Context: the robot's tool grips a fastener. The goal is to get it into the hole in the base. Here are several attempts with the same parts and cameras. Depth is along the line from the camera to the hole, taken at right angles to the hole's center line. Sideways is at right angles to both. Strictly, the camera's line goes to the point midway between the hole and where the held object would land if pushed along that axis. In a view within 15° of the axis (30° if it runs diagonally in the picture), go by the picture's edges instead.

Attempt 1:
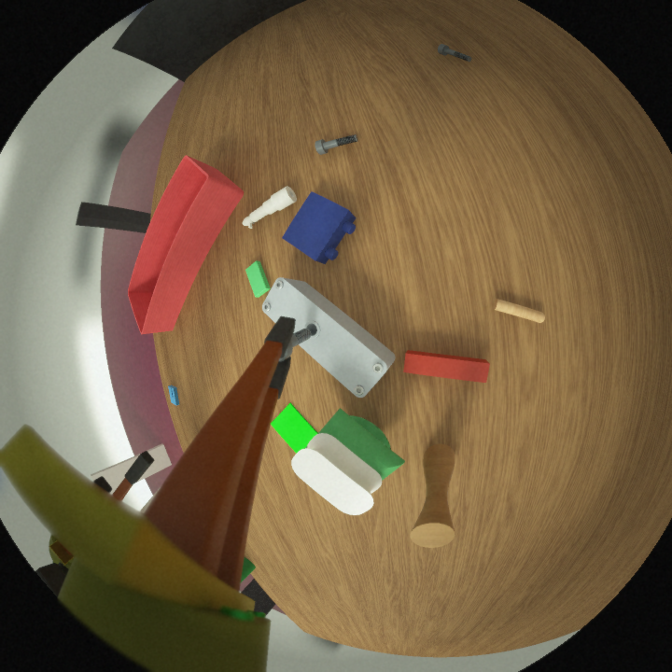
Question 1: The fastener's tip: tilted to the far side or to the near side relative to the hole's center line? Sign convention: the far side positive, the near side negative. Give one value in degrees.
1
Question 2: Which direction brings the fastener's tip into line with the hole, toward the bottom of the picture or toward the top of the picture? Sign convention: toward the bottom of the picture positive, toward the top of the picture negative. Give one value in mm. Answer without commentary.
-2.1
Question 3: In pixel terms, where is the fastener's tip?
(306, 333)
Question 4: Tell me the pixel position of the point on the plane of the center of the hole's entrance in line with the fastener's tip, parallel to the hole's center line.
(309, 333)

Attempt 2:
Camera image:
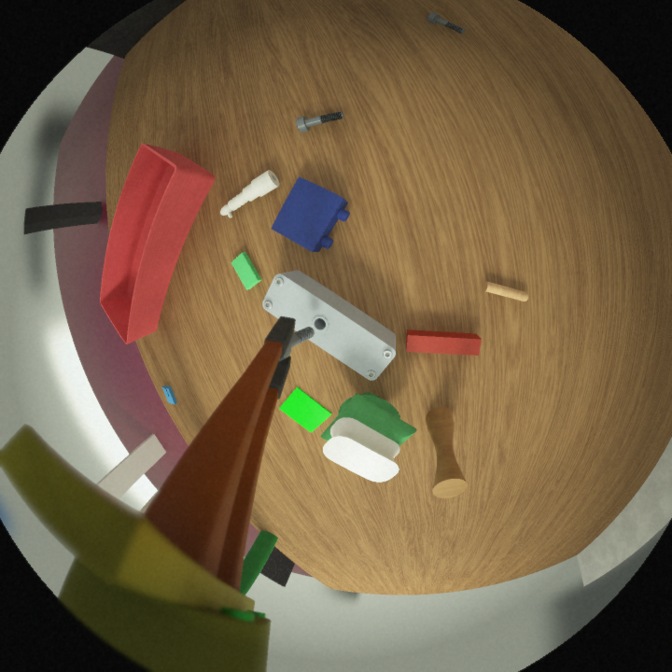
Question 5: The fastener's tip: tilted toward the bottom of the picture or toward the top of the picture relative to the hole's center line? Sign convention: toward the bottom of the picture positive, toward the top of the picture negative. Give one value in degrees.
3
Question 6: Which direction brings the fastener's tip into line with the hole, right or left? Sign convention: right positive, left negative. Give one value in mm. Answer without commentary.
3.5
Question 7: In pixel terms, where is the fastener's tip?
(309, 332)
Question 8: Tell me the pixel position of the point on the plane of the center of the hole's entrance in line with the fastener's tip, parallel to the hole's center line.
(315, 326)

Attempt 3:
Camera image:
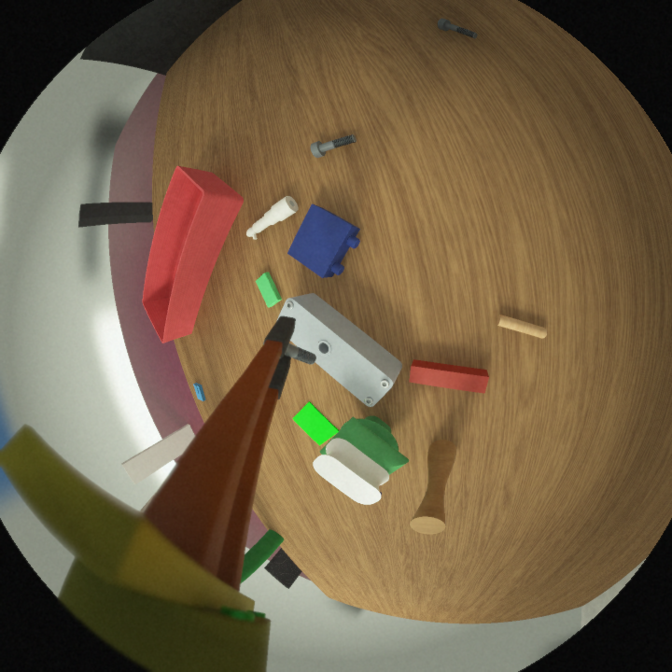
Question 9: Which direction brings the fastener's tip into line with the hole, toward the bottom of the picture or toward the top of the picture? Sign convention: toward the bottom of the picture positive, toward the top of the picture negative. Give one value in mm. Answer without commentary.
-2.0
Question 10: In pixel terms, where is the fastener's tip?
(311, 359)
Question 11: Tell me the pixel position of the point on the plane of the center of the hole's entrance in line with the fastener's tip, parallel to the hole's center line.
(326, 349)

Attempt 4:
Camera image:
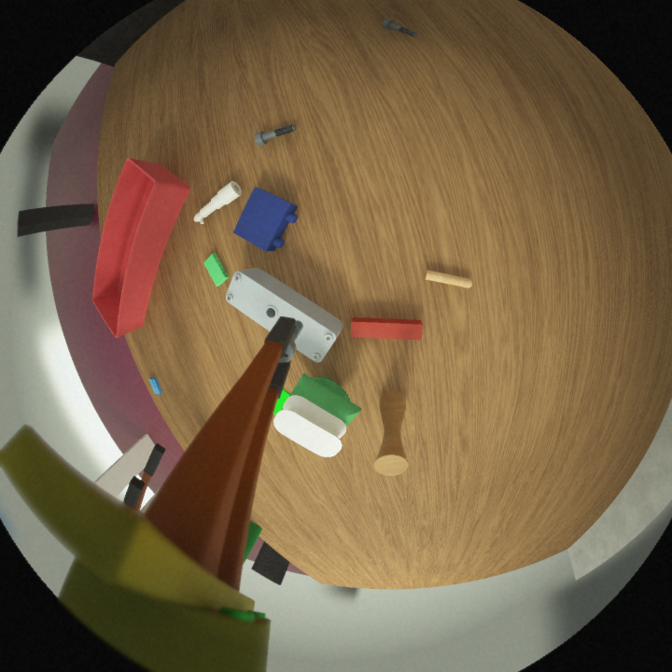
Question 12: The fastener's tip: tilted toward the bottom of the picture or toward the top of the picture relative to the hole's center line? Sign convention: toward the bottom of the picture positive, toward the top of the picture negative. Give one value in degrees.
-5
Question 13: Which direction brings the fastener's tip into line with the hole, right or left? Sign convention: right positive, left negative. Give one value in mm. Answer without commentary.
-34.0
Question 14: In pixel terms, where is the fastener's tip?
(297, 325)
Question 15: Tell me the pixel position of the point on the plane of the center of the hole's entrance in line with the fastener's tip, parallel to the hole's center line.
(309, 315)

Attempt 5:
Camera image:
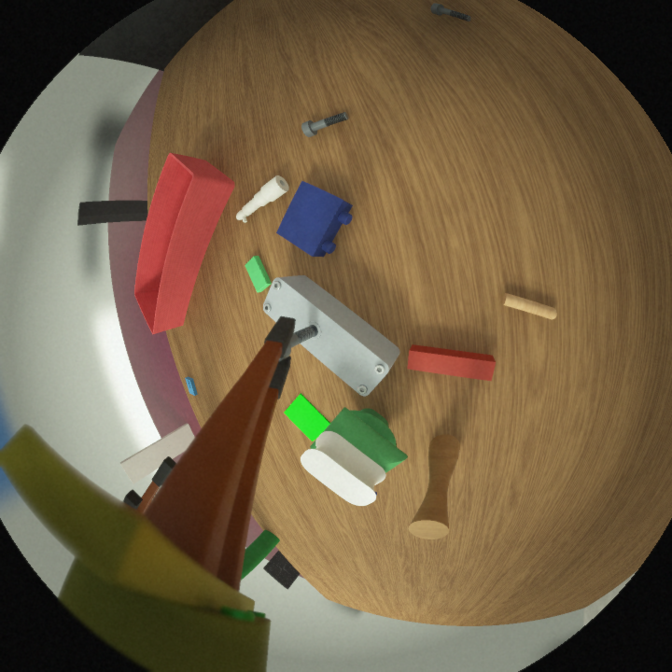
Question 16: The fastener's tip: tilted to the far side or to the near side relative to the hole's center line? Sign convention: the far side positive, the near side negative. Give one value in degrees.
0
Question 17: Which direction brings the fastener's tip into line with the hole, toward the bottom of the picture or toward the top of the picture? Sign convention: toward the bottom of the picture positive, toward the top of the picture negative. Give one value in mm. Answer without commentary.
0.0
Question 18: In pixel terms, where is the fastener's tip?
(309, 332)
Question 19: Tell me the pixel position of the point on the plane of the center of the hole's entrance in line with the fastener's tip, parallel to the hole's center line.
(312, 330)

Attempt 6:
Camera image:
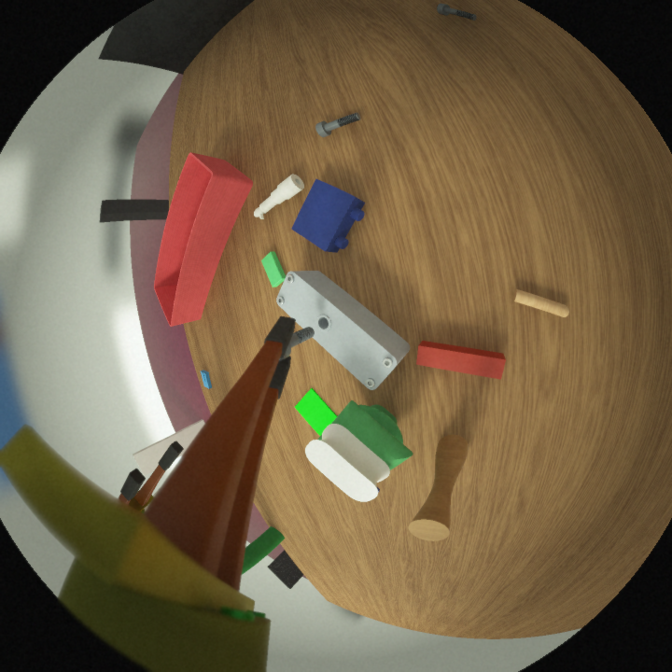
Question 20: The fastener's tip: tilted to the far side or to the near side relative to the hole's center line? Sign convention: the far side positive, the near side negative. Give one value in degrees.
4
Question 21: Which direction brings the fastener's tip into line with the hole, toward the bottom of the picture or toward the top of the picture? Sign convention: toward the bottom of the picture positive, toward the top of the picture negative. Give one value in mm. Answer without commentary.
-2.6
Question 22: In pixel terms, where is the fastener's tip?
(309, 332)
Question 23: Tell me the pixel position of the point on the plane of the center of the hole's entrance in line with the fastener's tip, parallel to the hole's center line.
(319, 328)

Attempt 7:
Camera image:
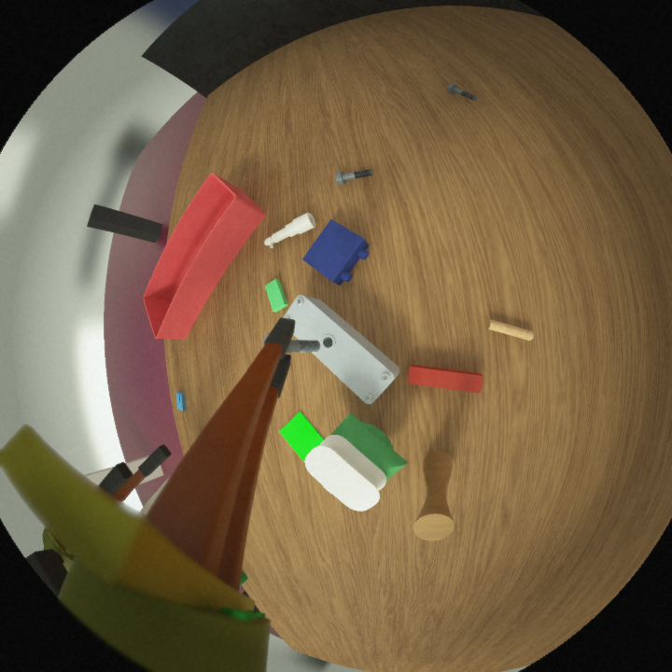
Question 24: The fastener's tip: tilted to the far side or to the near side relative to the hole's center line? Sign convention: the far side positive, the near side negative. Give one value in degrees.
-16
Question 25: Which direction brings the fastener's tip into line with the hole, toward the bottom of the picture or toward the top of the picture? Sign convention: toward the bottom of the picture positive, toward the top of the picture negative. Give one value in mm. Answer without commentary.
-2.0
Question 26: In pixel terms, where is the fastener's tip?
(316, 346)
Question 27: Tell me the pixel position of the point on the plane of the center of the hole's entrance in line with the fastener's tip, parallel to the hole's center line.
(333, 344)

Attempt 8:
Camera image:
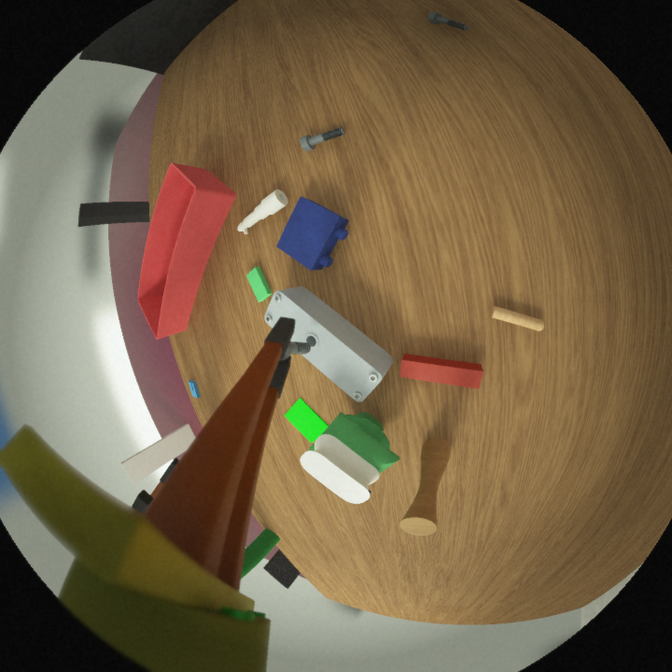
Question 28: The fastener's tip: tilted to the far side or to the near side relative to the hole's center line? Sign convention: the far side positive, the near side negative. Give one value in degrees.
14
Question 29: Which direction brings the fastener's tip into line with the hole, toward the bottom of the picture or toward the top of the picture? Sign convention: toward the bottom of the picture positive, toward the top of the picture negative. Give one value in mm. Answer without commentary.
-2.6
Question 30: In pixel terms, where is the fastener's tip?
(306, 348)
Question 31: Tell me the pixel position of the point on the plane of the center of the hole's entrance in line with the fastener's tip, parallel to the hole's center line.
(315, 343)
